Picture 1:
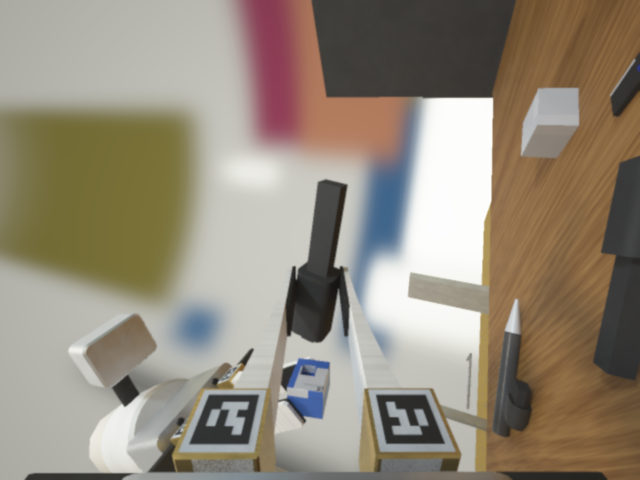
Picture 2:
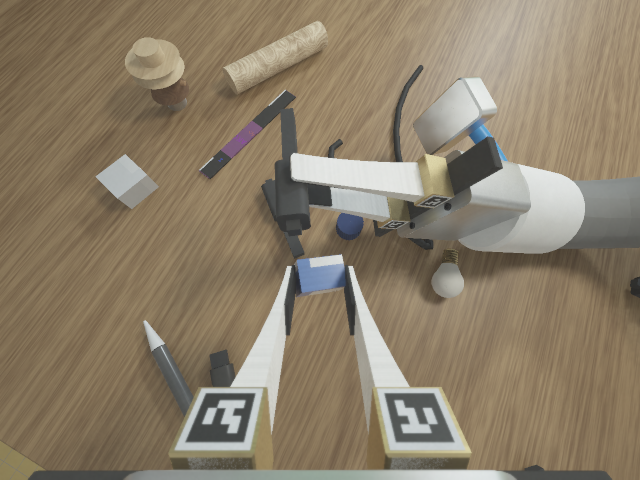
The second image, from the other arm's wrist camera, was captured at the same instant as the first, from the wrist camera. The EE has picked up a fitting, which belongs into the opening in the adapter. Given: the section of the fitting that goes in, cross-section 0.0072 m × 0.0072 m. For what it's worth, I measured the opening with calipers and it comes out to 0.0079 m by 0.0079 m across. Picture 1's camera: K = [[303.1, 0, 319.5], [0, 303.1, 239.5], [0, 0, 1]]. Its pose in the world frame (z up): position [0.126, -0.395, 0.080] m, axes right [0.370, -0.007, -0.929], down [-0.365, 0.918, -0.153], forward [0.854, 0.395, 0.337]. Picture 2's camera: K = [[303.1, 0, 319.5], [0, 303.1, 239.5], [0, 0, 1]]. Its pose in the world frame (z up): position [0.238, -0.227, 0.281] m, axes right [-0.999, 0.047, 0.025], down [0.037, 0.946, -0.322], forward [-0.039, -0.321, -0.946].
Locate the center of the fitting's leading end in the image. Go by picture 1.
(310, 336)
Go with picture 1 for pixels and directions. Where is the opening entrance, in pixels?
(308, 370)
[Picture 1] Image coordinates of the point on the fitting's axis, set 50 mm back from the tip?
(322, 254)
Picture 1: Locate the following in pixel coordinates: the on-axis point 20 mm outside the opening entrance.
(308, 337)
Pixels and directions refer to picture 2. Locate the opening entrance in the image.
(311, 261)
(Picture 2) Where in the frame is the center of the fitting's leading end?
(294, 232)
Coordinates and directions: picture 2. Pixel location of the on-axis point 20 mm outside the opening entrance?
(305, 224)
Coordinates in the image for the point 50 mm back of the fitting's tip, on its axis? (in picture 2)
(290, 157)
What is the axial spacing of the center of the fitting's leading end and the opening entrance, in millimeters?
16.0 mm
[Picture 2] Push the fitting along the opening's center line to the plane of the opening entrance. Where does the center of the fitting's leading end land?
(299, 262)
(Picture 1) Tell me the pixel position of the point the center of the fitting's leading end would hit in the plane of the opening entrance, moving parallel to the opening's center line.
(310, 362)
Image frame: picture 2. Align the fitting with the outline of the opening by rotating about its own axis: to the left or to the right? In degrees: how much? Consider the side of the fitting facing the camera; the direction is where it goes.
Right, 16 deg
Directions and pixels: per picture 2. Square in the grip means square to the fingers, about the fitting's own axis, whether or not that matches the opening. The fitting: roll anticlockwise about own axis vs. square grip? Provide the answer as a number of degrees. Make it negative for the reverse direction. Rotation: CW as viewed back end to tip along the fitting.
-27
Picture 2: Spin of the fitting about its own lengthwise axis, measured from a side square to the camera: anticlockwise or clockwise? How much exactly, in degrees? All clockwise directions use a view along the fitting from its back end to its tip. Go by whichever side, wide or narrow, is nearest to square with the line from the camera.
Hard to tell from this view: somewhere between 31 deg clockwise and 3 deg anticlockwise. I'd look again from closer, or from another side.
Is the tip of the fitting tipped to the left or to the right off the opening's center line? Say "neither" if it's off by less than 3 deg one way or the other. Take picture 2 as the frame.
Left
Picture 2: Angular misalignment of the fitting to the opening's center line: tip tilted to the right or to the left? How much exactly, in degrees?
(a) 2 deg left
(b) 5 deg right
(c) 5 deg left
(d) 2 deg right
c
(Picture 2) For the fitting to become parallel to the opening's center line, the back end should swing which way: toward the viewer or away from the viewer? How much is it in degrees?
Toward, 10 deg
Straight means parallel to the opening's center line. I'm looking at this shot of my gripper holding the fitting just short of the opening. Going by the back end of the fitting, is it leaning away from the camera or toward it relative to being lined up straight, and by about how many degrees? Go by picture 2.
Away from the camera, 10°
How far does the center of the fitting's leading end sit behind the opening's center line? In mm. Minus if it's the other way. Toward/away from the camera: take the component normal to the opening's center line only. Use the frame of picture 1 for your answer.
6.6
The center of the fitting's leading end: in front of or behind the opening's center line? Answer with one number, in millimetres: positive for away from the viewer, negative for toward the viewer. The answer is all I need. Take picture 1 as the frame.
6.6
